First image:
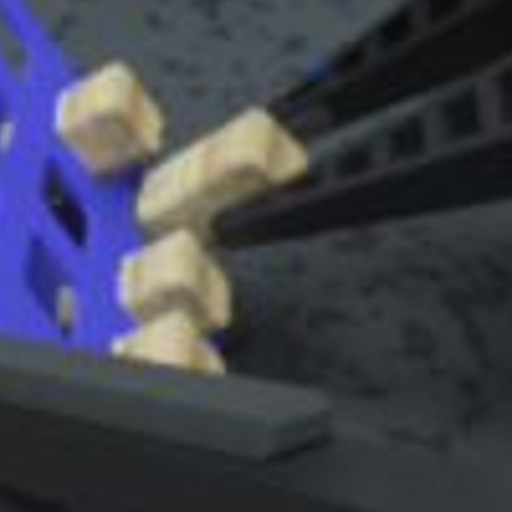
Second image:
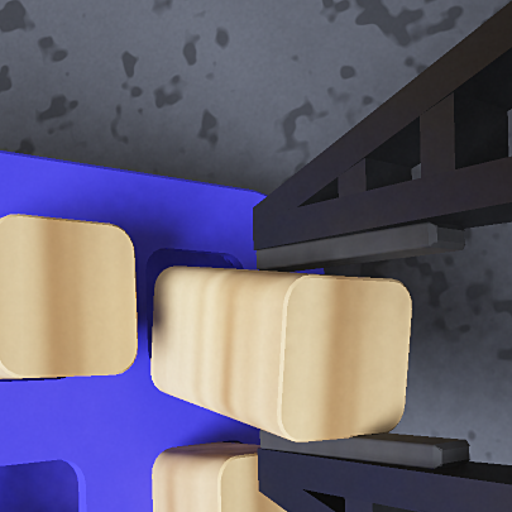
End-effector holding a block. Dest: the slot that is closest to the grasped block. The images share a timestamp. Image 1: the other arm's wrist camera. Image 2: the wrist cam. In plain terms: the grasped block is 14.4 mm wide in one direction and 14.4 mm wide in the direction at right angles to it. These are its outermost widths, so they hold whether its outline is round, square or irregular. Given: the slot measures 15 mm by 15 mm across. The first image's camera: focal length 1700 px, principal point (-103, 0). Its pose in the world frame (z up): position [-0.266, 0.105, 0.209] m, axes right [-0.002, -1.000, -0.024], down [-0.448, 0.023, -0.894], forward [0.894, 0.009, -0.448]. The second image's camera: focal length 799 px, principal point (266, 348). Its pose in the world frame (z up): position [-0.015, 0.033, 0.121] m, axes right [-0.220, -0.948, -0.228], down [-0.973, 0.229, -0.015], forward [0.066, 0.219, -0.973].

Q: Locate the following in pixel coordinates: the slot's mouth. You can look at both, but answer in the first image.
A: (153, 229)
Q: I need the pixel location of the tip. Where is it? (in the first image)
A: (167, 217)
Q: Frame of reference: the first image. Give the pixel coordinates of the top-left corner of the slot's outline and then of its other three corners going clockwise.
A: (133, 178), (177, 235), (173, 282), (127, 222)
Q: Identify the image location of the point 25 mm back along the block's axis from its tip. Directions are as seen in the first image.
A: (273, 156)
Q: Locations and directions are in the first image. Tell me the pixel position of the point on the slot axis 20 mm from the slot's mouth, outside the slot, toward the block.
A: (246, 183)
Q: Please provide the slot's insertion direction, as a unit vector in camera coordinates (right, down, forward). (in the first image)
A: [-0.78, 0.47, 0.41]
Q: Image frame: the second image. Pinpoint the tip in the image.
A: (208, 330)
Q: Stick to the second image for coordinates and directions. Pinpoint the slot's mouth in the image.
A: (199, 312)
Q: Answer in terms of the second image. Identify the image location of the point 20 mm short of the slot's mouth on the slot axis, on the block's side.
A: (314, 297)
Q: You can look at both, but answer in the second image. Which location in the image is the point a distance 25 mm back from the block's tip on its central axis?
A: (342, 357)
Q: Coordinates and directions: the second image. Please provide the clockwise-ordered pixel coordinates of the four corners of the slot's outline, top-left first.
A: (144, 246), (244, 254), (248, 372), (148, 376)
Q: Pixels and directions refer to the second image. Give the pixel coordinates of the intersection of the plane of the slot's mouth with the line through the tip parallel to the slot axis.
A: (185, 332)
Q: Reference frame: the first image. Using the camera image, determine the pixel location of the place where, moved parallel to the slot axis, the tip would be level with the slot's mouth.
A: (145, 228)
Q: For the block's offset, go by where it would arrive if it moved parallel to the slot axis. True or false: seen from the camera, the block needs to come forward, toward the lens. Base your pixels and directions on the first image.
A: False
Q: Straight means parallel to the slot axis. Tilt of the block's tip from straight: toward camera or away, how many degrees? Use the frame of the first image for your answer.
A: Away, 12°
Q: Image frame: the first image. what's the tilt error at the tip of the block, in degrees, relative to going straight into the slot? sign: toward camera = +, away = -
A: -12°
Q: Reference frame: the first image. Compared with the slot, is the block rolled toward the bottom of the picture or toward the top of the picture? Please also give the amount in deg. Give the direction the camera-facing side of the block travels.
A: 0°
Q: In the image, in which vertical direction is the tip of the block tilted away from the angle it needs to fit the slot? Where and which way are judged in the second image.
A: Up
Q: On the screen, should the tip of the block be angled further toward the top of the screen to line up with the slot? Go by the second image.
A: No
